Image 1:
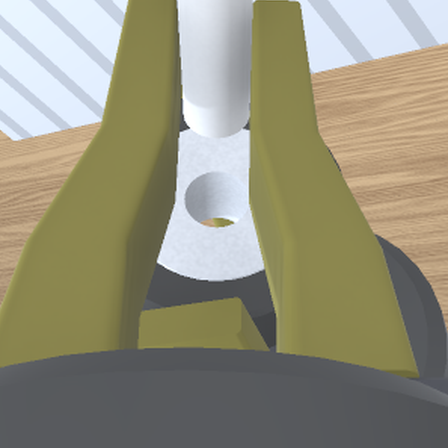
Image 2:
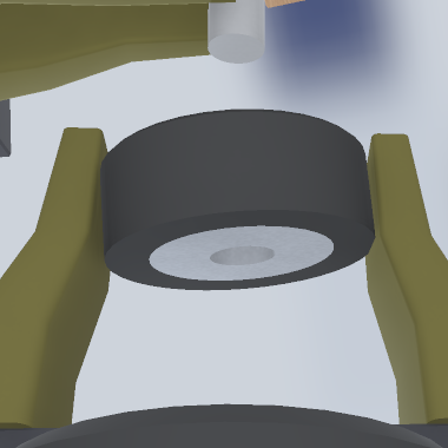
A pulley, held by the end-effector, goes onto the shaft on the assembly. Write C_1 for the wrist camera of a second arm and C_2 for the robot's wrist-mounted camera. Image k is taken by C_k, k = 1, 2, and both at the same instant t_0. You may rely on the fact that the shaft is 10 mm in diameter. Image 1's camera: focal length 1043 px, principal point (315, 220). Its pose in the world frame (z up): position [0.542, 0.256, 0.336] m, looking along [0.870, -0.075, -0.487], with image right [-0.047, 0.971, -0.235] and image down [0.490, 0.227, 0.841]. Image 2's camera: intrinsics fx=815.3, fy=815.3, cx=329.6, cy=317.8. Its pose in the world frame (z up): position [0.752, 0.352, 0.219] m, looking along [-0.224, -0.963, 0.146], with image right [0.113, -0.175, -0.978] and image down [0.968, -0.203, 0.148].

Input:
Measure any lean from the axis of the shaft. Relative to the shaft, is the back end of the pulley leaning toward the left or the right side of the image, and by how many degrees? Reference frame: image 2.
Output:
Toward the right side, 5.0 degrees
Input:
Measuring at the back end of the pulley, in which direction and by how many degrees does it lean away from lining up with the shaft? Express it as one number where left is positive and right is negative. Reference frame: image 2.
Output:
-5.0°
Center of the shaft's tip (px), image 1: (216, 112)
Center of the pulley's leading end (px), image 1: (217, 199)
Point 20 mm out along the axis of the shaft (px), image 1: (217, 191)
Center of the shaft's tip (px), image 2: (236, 49)
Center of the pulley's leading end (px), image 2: (235, 167)
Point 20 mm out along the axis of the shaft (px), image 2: (235, 155)
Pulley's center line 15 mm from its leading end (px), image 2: (242, 251)
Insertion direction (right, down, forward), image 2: [-0.02, -0.98, 0.21]
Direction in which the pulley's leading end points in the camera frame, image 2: [-0.10, -0.97, 0.20]
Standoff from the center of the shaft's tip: 22.2 mm
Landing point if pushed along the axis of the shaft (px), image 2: (236, 49)
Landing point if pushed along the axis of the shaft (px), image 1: (216, 112)
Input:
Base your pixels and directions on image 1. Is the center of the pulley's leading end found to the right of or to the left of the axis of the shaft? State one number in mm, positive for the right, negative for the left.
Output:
-0.1
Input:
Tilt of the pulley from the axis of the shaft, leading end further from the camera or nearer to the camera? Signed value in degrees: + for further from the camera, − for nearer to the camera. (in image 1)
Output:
-5.0
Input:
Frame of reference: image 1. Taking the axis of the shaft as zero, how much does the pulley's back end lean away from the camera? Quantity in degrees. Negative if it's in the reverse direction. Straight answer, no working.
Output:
5.0
